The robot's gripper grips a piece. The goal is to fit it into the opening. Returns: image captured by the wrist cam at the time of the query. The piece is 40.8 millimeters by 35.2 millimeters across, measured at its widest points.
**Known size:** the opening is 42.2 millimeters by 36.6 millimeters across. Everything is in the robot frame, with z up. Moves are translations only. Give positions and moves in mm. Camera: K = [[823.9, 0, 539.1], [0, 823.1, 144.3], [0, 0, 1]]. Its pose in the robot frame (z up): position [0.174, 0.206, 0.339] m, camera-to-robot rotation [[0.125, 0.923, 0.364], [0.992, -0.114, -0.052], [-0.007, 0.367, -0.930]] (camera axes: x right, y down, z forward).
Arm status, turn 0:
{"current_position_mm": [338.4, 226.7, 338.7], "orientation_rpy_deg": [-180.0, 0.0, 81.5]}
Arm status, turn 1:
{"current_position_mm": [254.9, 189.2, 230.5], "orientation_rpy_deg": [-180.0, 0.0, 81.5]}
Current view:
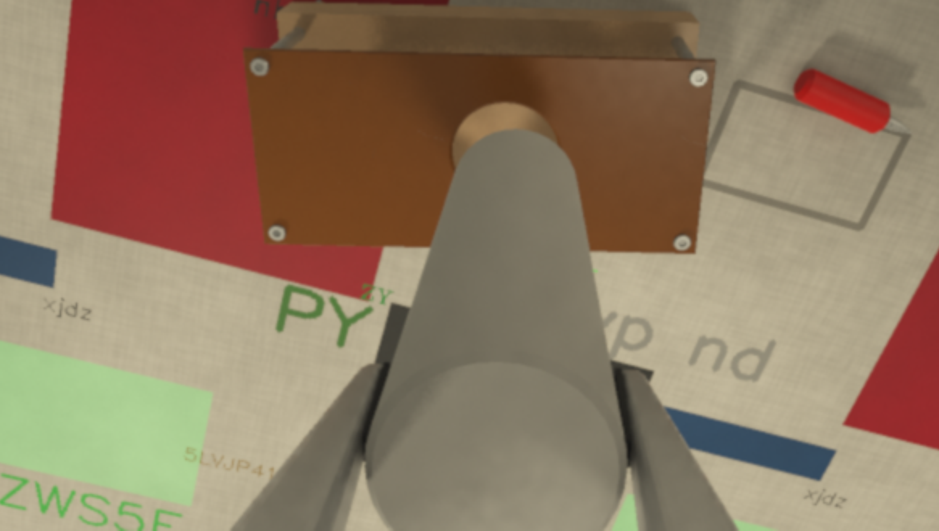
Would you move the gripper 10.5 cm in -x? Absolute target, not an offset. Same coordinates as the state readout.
[149.9, 189.2, 230.5]
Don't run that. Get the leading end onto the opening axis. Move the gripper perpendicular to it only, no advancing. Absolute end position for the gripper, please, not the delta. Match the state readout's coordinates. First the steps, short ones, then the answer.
Now at [254.9, 189.2, 230.5]
Move by [8.2, -6.1, 0.0]
x: 254.9 + 8.2 = 263.1
y: 189.2 - 6.1 = 183.1
z: 230.5 + 0.0 = 230.5
Answer: [263.1, 183.1, 230.5]
